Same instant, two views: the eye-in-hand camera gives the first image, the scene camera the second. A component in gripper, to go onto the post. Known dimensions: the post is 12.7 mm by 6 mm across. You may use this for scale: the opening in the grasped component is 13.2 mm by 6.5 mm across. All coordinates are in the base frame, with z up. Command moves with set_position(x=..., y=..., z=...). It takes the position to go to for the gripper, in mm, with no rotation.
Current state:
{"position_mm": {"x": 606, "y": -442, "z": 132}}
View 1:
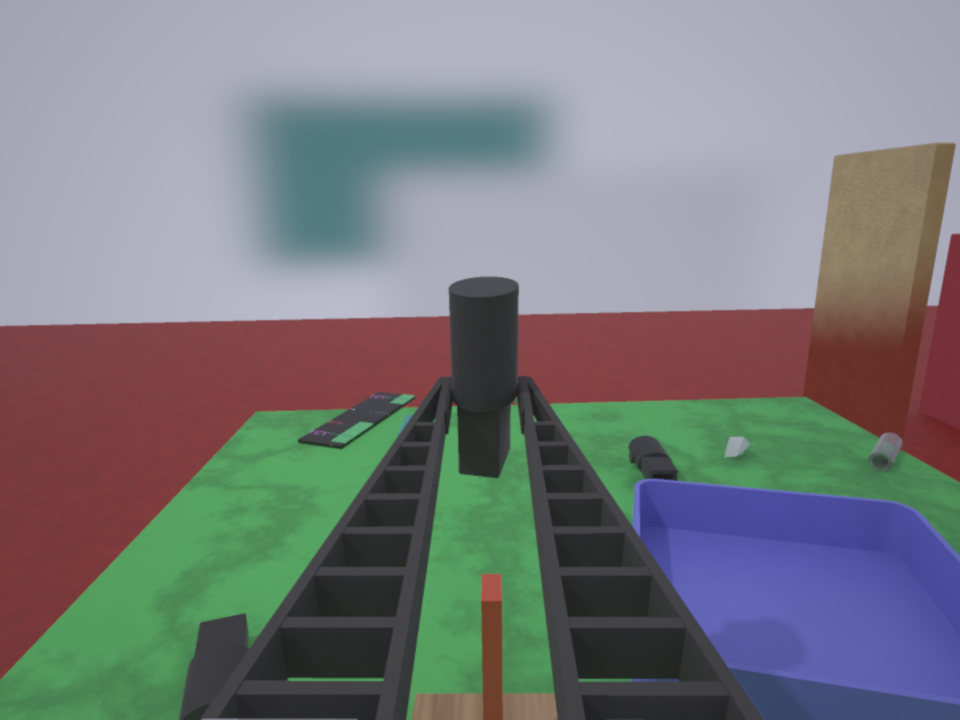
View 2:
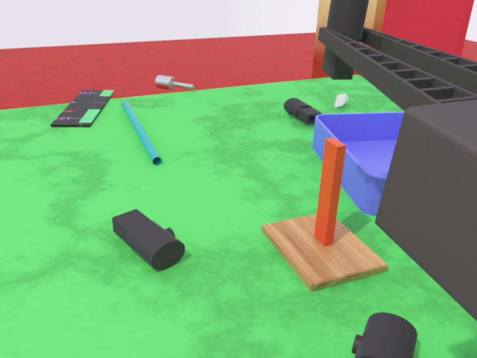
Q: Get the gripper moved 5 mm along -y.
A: set_position(x=606, y=-447, z=132)
